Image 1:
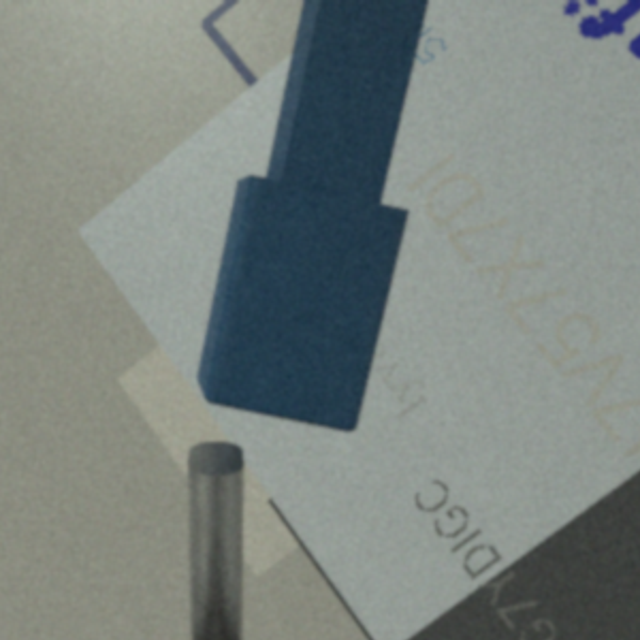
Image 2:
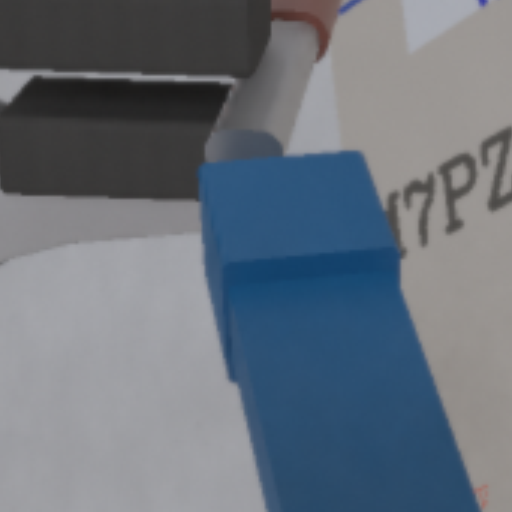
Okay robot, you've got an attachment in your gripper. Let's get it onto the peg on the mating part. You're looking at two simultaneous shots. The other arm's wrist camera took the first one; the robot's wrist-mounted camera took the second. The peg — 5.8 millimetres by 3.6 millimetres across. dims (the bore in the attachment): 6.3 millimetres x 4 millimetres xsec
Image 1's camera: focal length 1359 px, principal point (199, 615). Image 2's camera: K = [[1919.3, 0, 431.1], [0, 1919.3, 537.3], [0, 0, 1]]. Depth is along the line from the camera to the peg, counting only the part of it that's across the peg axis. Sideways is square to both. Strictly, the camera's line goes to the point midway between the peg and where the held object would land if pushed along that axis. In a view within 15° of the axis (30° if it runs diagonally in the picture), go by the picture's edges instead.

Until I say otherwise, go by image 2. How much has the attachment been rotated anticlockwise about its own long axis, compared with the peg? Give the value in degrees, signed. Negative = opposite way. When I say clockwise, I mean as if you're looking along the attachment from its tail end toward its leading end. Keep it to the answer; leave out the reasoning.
2

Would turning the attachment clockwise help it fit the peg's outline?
Yes.

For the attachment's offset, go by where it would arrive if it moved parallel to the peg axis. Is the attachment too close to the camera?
No.

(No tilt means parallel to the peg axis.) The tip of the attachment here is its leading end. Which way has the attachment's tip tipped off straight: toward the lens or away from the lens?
Toward the lens, by 8°.

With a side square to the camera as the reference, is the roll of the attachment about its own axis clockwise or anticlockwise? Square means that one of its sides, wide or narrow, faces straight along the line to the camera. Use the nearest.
clockwise

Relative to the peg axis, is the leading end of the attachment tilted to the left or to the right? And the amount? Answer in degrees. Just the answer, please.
17° left

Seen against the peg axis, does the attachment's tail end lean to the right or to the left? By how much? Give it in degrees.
17° right
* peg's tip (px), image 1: (215, 458)
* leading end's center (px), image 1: (271, 406)
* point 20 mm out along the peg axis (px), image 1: (214, 134)
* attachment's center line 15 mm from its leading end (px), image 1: (324, 170)
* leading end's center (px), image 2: (282, 214)
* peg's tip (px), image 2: (244, 154)
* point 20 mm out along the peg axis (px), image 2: (210, 243)
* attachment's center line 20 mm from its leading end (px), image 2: (328, 371)
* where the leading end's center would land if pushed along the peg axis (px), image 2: (285, 204)
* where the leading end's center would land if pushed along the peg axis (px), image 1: (270, 440)

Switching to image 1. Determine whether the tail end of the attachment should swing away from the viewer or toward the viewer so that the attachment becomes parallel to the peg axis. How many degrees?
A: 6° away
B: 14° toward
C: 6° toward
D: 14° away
B
